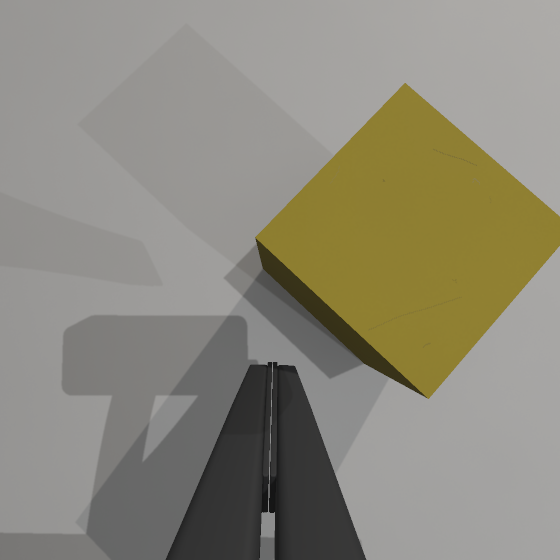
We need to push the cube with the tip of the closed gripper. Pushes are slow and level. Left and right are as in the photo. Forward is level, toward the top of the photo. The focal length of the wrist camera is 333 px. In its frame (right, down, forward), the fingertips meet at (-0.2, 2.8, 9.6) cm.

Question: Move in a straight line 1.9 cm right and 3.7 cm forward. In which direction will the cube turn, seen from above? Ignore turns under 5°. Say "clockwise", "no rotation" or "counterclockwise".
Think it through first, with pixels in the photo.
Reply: The push goes from (272, 378) to (336, 250).
In the photo, it goes mostly up.
The center of mass is at (380, 253). Projected to the push's height, it's at (393, 245).
The push's line passes left of the center of mass.
Pushing up, left of the center of mass, turns it clockwise.
Answer: clockwise
